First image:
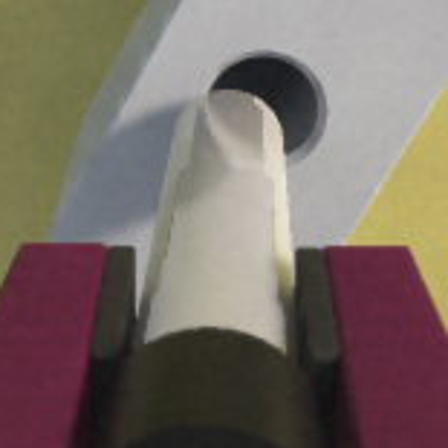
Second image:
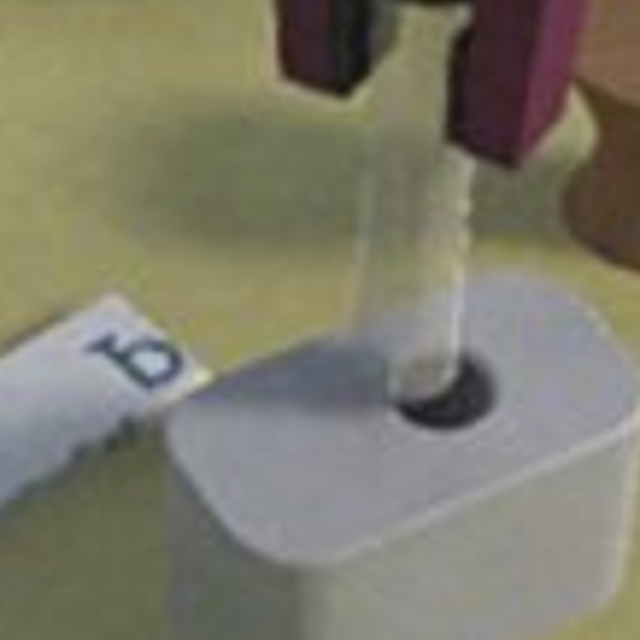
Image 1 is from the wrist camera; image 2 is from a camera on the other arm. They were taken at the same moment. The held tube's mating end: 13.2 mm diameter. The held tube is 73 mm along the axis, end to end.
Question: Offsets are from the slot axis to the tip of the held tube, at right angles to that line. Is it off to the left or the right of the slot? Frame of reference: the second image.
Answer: left

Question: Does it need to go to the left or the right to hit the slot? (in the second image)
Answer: right

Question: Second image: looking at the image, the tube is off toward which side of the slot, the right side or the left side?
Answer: the left side

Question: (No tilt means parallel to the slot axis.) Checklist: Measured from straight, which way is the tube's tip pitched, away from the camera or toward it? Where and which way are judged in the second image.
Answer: The tip is pitched 4° toward the camera.

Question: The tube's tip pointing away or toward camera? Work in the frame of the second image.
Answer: toward

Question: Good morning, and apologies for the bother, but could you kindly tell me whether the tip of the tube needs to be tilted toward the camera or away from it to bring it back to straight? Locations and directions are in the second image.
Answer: Away
